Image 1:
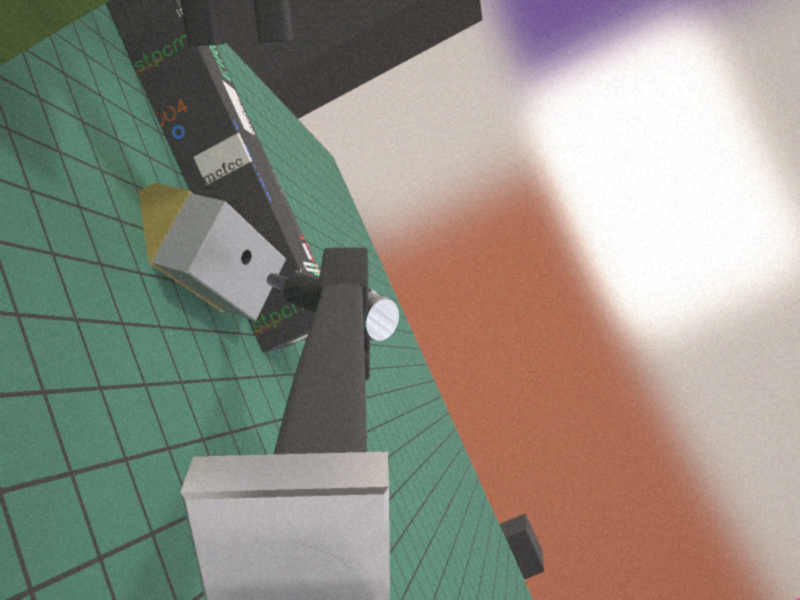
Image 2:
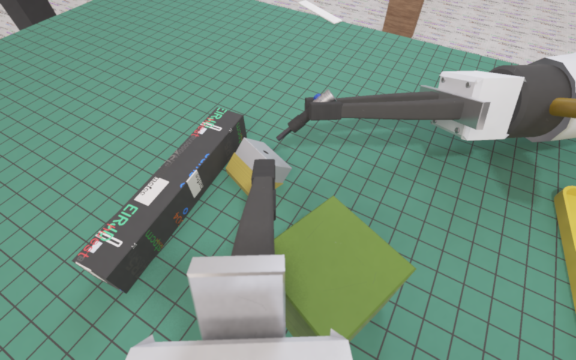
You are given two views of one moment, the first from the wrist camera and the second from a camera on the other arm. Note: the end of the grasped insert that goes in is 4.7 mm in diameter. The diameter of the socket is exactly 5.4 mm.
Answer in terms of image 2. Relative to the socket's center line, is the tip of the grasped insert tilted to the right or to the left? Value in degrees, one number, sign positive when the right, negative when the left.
-19.3

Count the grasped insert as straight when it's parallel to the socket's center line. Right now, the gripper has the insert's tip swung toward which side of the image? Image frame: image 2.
Left

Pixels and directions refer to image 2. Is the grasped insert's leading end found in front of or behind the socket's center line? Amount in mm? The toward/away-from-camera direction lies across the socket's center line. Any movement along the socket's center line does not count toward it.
behind, 4 mm

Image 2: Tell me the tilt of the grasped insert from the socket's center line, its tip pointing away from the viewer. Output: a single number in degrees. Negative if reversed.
5.2

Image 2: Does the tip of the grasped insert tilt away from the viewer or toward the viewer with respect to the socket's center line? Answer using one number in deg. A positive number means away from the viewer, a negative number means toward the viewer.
5.2

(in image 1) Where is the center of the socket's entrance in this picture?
(246, 257)

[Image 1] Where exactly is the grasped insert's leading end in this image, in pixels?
(272, 279)

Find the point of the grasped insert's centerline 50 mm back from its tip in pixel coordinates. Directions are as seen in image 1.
(362, 312)

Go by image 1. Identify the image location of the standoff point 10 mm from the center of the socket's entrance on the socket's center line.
(268, 263)

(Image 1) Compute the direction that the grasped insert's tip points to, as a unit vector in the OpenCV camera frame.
[-0.67, -0.21, 0.71]

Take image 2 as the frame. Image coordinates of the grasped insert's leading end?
(277, 139)

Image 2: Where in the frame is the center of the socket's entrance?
(265, 152)

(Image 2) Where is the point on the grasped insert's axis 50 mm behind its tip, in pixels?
(323, 102)

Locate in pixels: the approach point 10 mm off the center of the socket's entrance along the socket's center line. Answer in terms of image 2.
(271, 142)

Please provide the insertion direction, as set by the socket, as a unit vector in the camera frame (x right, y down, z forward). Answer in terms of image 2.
[-0.52, 0.79, 0.32]

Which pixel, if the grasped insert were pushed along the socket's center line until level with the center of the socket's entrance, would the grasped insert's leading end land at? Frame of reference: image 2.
(269, 152)

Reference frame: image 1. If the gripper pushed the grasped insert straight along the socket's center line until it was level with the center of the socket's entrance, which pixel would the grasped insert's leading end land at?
(240, 270)
